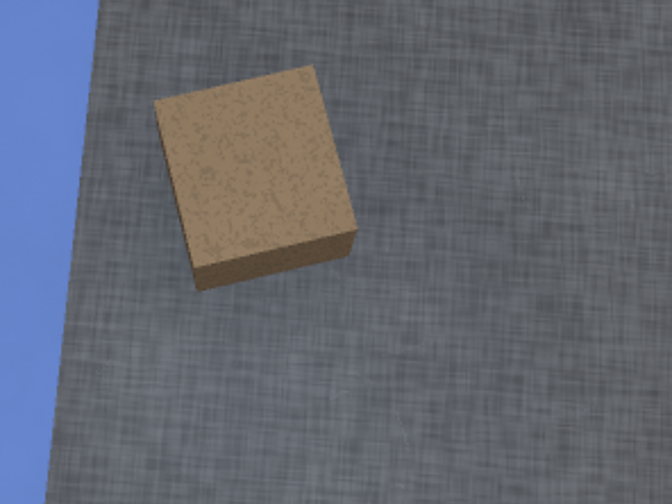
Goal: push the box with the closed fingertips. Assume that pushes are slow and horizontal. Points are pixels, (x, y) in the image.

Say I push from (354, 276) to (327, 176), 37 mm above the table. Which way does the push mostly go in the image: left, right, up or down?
up

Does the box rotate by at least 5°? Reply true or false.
true
